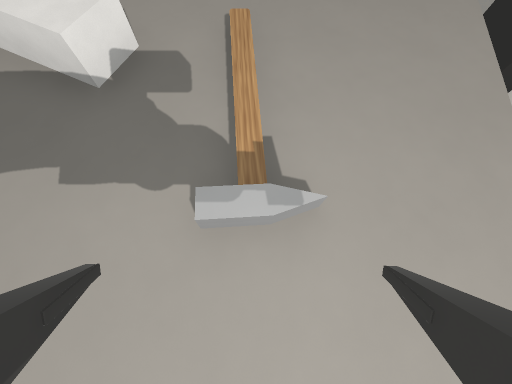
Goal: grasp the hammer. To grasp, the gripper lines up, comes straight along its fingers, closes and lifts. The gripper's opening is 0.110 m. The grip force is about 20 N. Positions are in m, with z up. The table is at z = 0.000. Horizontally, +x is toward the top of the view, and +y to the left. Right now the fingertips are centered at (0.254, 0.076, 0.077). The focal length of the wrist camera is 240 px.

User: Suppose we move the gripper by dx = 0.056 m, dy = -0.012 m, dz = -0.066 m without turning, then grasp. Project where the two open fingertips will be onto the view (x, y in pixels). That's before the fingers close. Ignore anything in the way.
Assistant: (187, 196) and (336, 198)

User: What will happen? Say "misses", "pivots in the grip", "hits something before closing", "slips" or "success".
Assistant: success

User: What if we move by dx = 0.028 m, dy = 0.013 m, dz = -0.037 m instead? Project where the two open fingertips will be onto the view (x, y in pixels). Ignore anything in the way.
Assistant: (126, 223) and (318, 225)

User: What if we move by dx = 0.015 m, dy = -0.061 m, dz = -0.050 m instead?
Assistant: (254, 250) and (429, 251)
